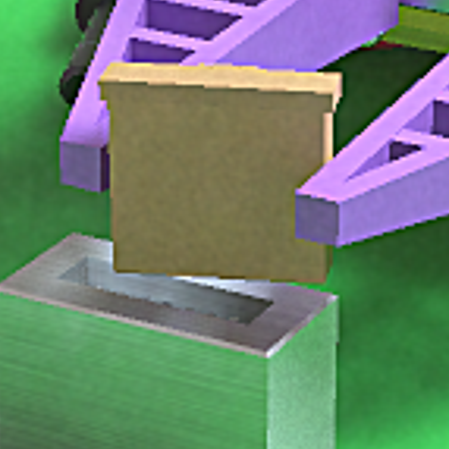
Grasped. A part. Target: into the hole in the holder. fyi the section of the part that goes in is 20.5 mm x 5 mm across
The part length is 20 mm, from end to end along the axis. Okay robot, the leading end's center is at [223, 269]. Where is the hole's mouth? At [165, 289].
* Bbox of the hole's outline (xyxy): [56, 256, 275, 324]
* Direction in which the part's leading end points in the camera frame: [-0.03, 0.92, 0.39]
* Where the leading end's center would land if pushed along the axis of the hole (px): [223, 300]

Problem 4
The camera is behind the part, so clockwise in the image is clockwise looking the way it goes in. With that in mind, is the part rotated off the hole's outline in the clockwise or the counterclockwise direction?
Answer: It's rotated off in the counterclockwise direction.

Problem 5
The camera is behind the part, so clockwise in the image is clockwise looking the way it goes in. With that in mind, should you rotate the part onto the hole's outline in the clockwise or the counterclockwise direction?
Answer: Rotate it in the clockwise direction.

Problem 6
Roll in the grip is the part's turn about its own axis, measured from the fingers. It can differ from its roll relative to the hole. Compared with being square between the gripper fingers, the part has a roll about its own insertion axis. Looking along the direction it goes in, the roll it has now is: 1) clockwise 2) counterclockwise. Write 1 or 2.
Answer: 2

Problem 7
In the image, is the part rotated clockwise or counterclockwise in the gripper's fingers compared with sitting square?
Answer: counterclockwise

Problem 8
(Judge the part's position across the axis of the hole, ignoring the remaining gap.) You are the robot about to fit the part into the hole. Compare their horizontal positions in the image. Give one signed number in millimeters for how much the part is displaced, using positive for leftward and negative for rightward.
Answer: -6 mm

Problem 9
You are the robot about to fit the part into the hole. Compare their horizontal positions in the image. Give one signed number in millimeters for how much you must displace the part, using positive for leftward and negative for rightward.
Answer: +6 mm

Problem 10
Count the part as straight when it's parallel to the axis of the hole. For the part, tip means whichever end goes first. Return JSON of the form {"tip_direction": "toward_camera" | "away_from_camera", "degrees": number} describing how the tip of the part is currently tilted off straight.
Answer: {"tip_direction": "toward_camera", "degrees": 3}

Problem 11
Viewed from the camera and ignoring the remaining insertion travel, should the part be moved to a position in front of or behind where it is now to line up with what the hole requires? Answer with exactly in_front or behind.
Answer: behind
